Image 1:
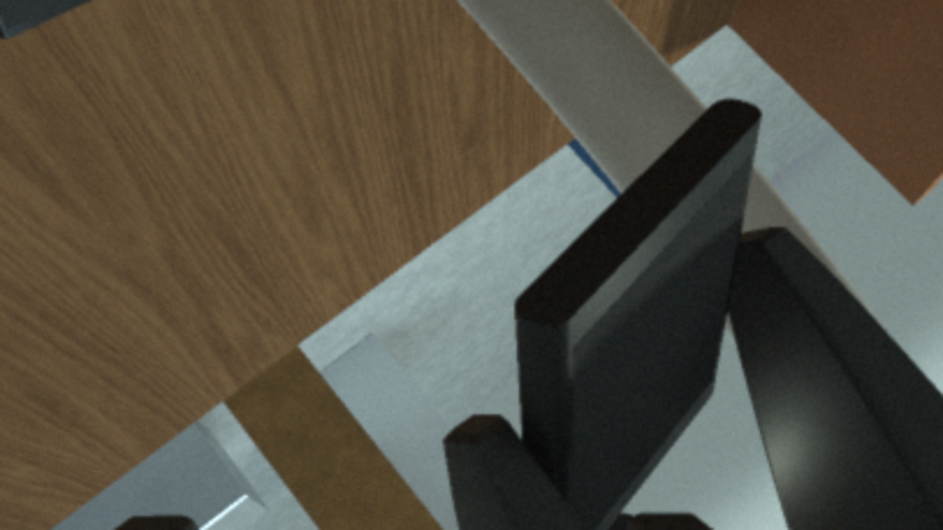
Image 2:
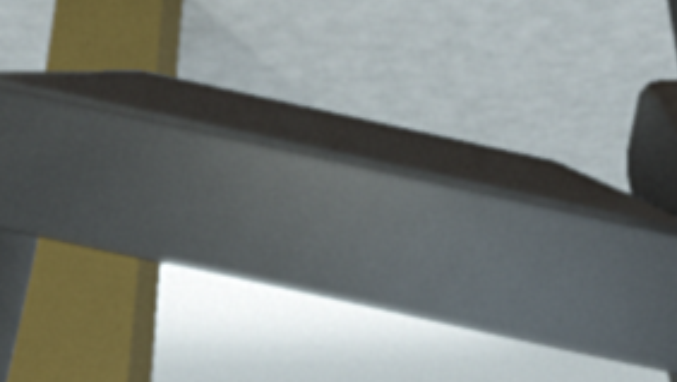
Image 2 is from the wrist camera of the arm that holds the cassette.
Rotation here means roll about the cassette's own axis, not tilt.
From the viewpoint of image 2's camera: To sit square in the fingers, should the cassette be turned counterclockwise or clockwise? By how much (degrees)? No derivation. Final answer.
counterclockwise, 13°
